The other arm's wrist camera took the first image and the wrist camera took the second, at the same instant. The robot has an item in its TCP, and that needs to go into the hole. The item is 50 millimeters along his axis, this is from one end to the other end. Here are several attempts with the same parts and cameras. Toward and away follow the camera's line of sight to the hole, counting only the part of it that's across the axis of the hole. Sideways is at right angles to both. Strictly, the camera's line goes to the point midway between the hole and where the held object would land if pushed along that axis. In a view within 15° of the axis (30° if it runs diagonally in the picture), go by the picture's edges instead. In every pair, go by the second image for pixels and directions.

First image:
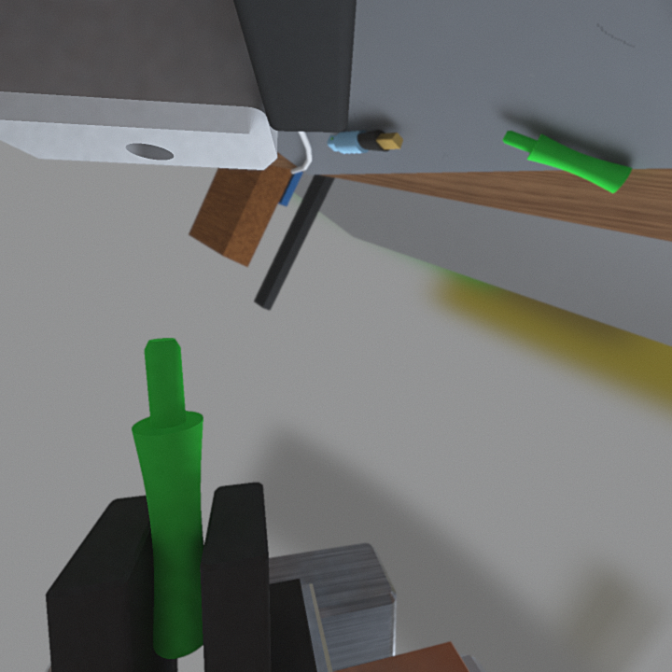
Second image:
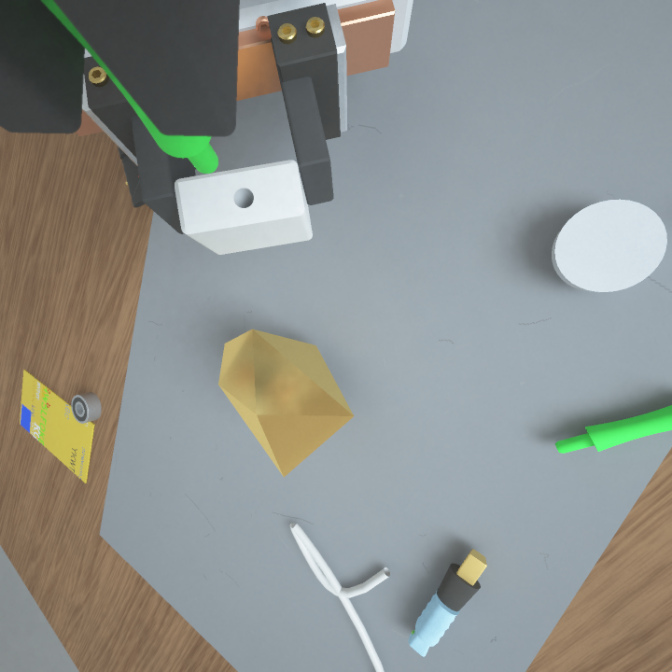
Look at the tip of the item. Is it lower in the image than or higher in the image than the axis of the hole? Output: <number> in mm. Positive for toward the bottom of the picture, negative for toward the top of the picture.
3
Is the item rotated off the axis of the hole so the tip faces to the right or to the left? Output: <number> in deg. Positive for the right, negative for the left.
-2
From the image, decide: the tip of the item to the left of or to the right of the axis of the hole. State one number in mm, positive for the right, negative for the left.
0

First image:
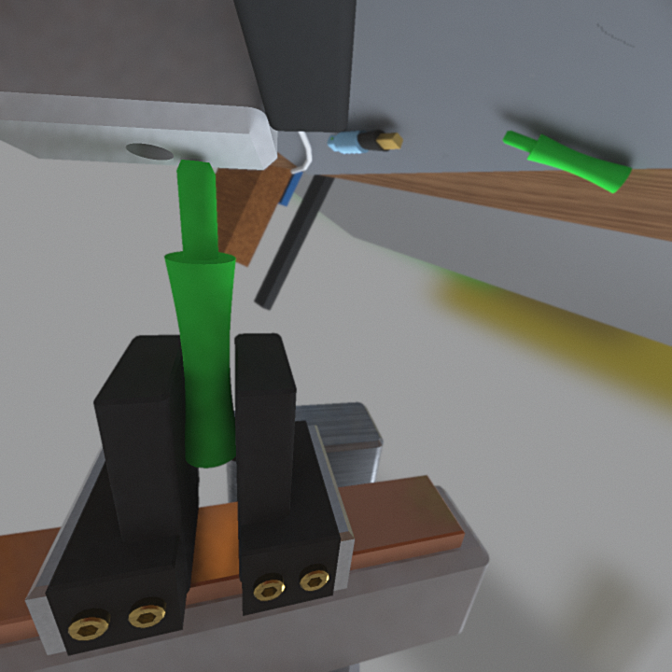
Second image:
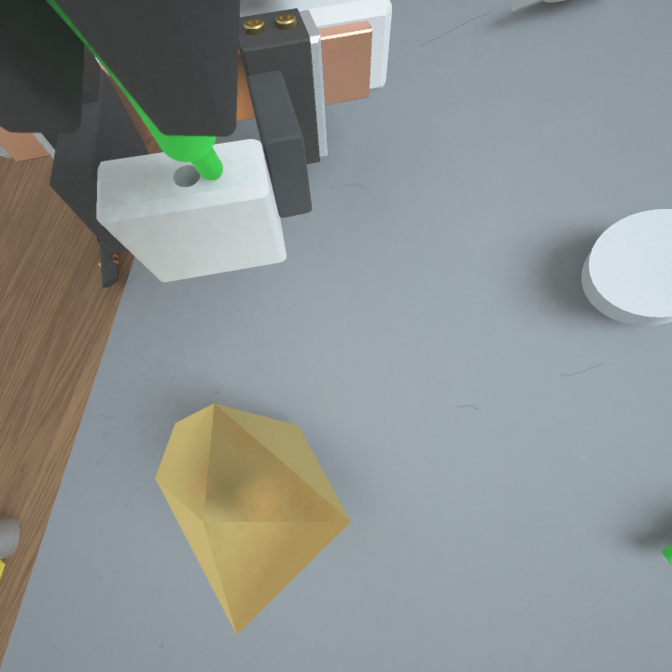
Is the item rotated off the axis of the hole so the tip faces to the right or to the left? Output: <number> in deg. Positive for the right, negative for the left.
7
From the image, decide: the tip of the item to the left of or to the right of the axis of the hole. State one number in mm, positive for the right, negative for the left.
5

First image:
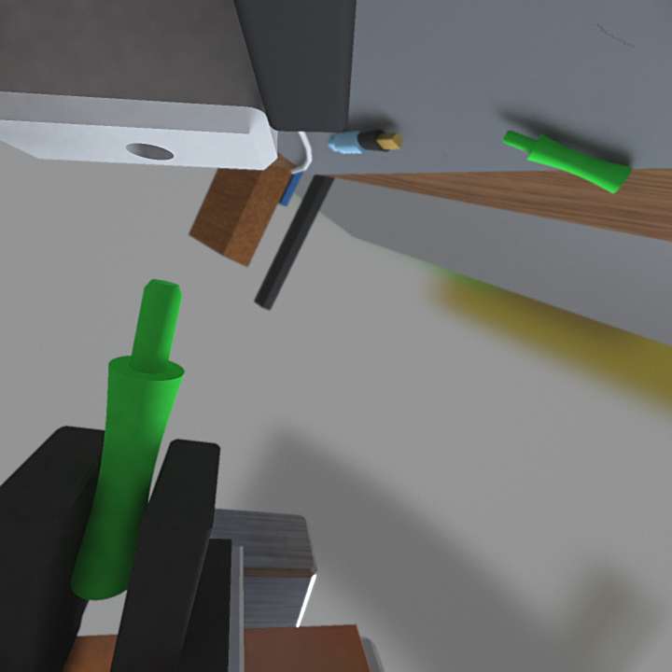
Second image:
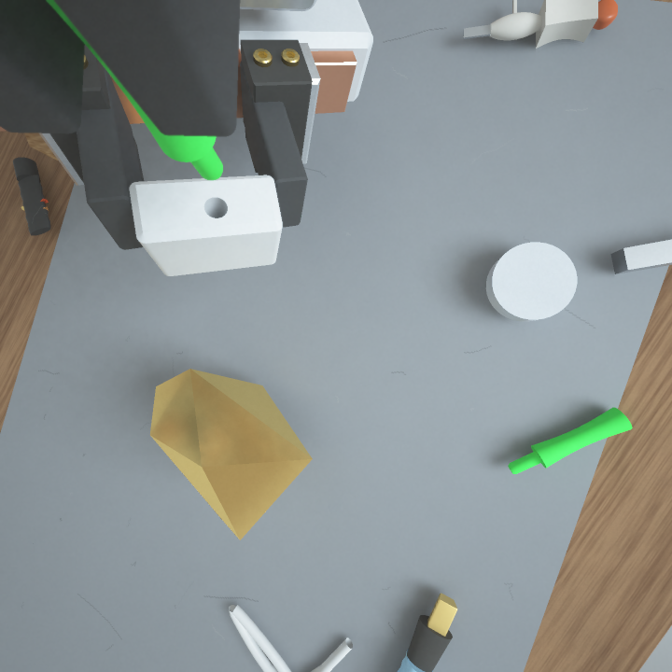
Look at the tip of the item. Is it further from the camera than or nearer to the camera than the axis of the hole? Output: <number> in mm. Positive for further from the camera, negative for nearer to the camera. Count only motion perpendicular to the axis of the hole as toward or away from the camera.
-1
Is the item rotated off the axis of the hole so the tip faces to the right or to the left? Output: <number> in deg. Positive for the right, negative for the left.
14
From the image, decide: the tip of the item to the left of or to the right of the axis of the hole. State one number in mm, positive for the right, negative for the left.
1

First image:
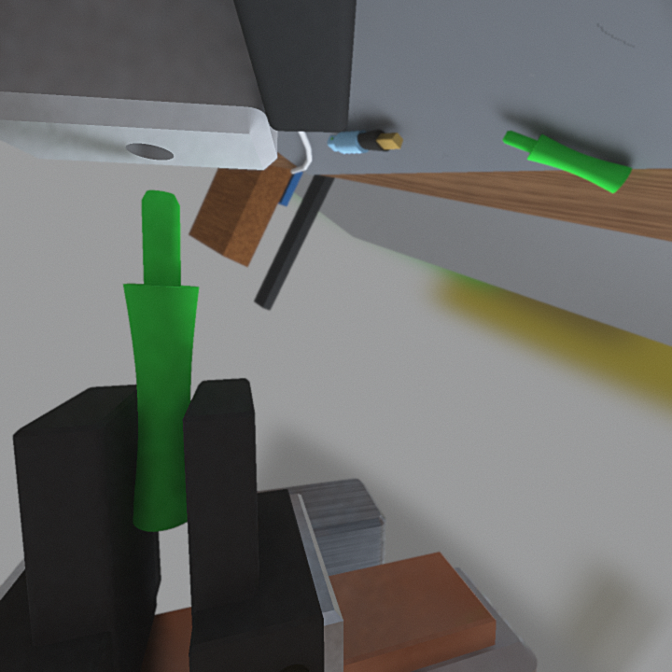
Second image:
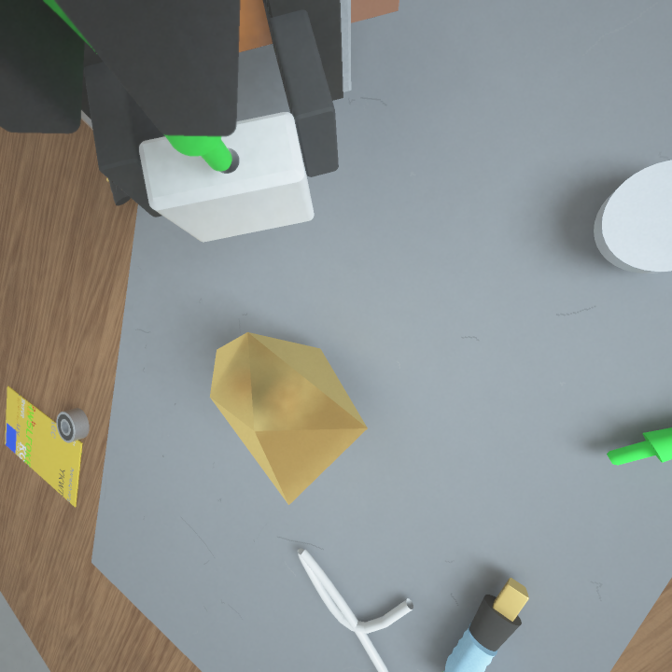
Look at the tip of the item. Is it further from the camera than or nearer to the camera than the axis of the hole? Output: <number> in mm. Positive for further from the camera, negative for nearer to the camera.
-2
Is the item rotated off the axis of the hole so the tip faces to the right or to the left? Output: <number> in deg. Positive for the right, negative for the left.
2

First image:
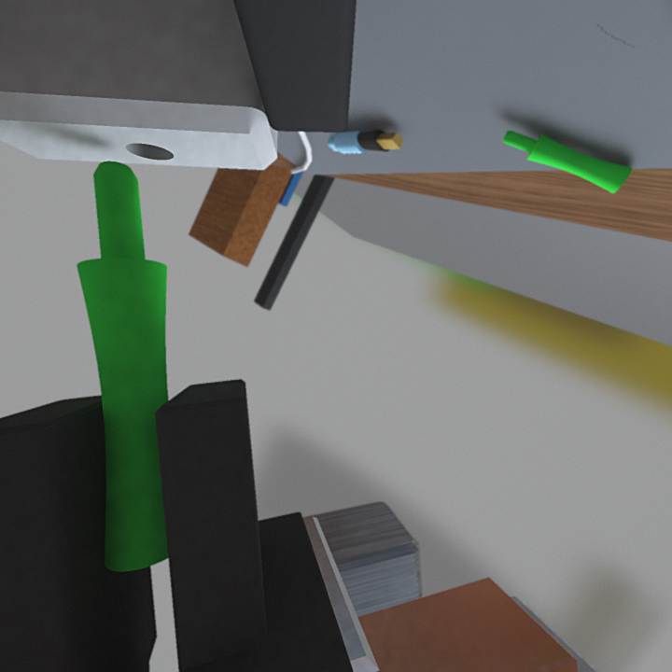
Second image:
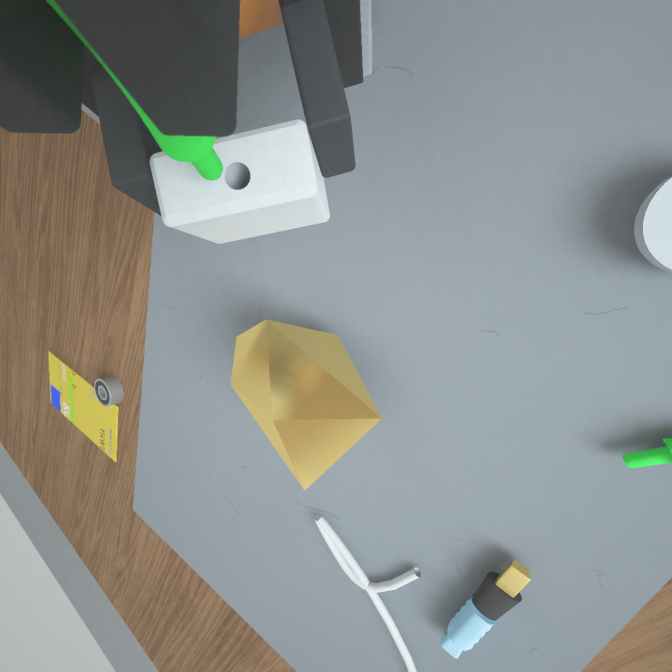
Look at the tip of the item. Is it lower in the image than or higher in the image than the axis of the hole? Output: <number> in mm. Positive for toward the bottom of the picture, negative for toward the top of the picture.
0
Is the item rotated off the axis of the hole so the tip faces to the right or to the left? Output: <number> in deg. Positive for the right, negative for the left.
-5
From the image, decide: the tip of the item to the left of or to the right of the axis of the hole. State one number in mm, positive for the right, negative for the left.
-4
